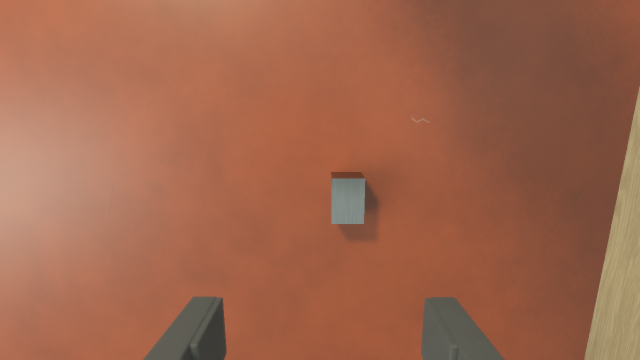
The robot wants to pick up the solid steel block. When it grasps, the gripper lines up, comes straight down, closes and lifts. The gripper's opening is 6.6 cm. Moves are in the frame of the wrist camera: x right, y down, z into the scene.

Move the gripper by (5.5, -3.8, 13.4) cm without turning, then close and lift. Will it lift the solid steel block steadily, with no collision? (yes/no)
no

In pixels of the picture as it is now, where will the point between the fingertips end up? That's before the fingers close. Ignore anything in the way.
(395, 194)

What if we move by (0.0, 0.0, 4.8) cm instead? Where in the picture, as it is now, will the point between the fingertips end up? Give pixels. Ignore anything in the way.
(322, 281)

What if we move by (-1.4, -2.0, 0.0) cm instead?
(281, 266)

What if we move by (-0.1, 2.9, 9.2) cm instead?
(320, 306)

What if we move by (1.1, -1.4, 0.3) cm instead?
(356, 281)

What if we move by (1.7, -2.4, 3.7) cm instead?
(360, 234)

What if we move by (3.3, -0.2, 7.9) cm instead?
(379, 260)
